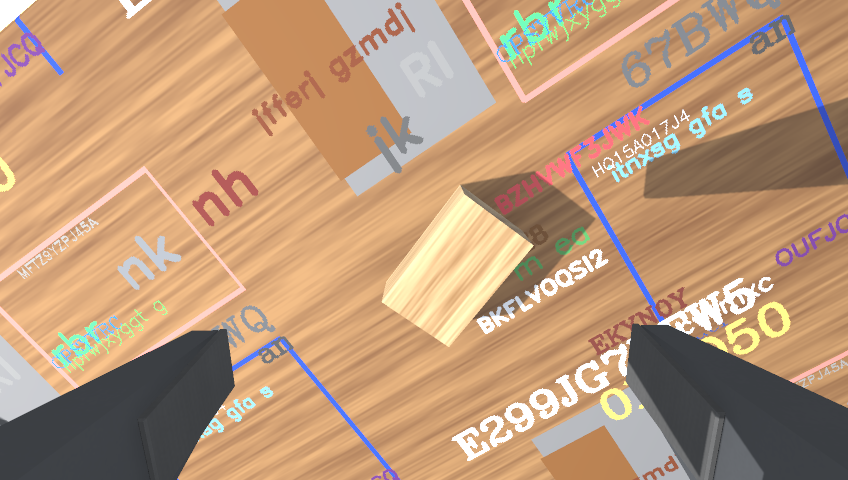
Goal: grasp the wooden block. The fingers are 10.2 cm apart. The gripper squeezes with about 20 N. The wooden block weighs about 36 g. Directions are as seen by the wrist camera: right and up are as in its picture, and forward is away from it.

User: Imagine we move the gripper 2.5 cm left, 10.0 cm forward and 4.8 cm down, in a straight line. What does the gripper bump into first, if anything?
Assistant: Nothing
